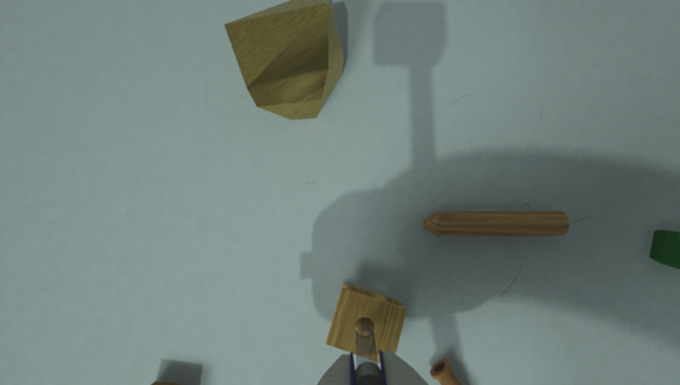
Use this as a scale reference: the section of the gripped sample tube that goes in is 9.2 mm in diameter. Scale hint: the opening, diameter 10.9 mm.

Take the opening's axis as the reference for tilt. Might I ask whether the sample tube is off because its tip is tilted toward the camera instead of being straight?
Yes
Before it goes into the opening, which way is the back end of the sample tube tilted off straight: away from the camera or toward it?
The back end is tilted 12.5° away from the camera.
